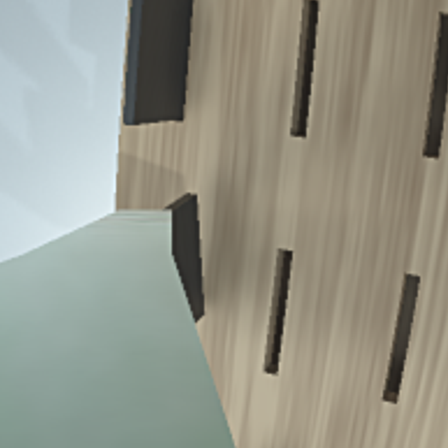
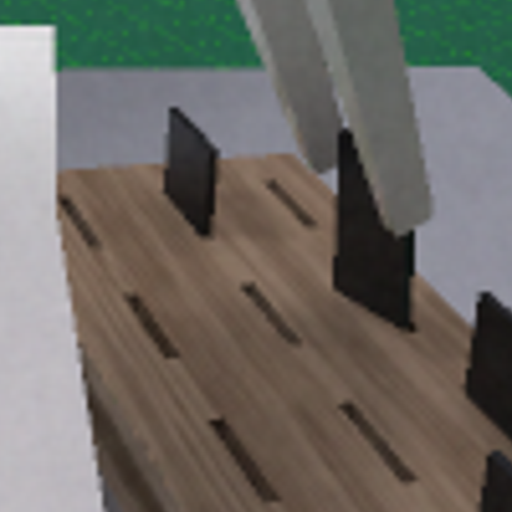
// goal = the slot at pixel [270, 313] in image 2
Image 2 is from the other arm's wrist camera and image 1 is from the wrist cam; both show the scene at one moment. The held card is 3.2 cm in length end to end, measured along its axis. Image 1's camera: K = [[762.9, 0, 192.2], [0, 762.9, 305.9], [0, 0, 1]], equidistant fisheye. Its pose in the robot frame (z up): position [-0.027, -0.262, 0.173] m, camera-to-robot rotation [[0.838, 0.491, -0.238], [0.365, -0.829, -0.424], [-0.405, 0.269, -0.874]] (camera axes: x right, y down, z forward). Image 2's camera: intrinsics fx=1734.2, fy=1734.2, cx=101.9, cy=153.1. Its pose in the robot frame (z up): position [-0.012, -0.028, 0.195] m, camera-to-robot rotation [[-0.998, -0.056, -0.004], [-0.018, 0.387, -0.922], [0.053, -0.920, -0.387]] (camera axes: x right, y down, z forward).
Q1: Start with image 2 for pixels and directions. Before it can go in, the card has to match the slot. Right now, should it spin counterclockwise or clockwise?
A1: clockwise

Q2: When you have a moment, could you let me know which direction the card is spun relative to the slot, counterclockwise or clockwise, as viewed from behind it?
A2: Counterclockwise

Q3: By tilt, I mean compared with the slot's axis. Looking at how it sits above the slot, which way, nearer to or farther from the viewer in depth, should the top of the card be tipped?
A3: Toward the viewer

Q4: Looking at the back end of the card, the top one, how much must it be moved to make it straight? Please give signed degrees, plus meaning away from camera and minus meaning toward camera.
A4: -8°

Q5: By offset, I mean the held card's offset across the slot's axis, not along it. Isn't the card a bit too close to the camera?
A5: Yes

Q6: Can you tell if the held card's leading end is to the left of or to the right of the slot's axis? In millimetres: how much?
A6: Right, 18.3 mm

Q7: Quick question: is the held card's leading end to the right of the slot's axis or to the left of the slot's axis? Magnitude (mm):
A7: Right, 18.3 mm
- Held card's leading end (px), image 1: (196, 254)
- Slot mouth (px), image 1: (277, 313)
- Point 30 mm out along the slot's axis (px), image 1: (217, 367)
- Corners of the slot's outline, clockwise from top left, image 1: (277, 248), (293, 251), (277, 375), (262, 372)
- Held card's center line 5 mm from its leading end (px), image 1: (185, 264)
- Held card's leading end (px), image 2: (370, 309)
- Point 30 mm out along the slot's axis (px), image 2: (285, 166)
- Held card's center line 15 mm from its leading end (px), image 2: (374, 231)
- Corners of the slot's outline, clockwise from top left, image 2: (238, 284), (252, 282), (304, 343), (289, 345)
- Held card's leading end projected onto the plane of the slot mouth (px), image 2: (367, 328)
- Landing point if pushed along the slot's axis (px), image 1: (205, 250)

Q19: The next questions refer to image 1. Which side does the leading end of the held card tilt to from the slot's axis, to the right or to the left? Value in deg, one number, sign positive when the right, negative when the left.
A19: 1
